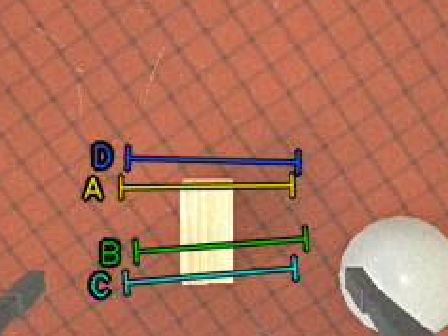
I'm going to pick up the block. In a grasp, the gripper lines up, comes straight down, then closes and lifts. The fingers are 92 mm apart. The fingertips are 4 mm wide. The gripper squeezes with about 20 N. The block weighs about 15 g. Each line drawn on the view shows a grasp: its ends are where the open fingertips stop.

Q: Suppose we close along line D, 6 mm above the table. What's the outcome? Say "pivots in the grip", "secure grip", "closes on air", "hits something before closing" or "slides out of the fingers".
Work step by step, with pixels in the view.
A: Open fingertips: (127, 158) and (298, 162)
Way in: clear.
Between the pads: nothing. They close 9 mm to the side of it.
Answer: closes on air
